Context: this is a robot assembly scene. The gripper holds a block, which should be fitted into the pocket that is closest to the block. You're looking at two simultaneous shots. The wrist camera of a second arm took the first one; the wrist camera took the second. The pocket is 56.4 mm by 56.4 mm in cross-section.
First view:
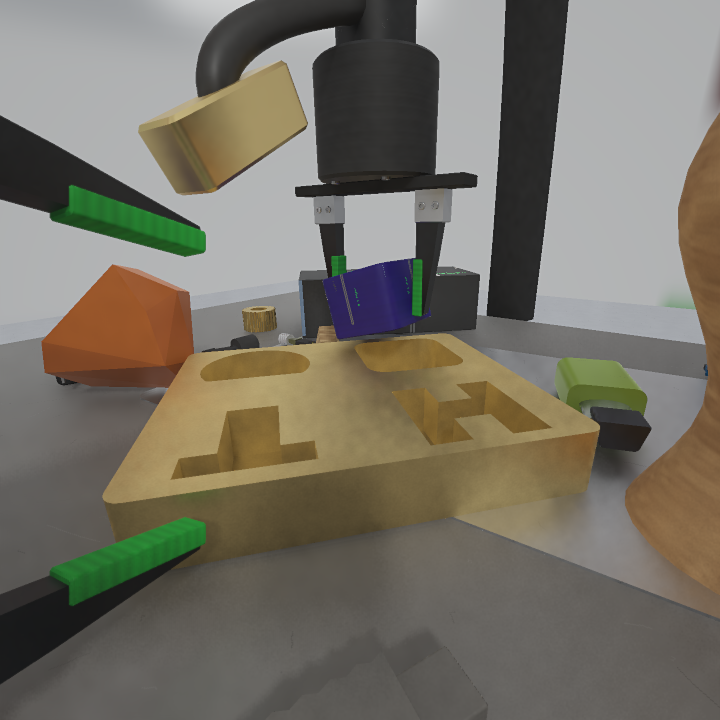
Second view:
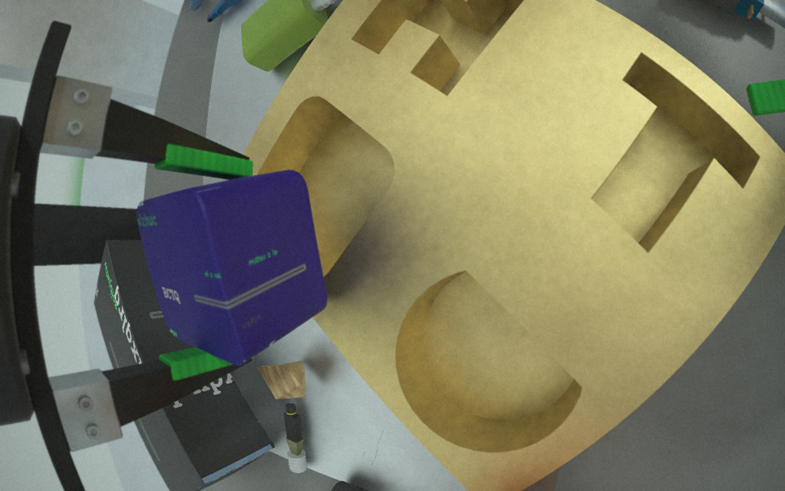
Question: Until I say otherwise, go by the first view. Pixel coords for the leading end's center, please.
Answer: [384, 327]

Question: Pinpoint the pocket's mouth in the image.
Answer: [405, 353]

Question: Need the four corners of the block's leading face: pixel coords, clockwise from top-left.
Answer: [333, 340], [375, 325], [434, 315], [396, 330]

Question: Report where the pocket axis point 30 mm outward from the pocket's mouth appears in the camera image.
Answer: [406, 304]

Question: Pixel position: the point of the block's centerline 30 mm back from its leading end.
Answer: [374, 281]

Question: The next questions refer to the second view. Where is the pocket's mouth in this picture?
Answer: [309, 183]

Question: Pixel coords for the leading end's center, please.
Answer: [267, 243]

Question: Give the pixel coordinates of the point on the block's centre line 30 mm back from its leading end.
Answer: [199, 269]

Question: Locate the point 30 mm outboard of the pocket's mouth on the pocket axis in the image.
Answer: [246, 171]

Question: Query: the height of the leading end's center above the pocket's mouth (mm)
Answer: 11 mm

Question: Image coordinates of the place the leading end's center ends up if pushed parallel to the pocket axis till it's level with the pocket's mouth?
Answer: [288, 243]

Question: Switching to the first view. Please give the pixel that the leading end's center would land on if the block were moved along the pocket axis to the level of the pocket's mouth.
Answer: [384, 343]

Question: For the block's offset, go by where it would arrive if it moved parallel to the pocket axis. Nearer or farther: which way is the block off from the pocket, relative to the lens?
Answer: Farther

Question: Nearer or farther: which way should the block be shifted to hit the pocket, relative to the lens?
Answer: Nearer

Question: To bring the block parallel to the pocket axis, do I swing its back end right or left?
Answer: Right

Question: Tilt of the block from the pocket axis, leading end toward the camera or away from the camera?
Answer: Toward

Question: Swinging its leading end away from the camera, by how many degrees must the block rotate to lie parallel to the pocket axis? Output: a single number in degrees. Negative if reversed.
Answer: 9
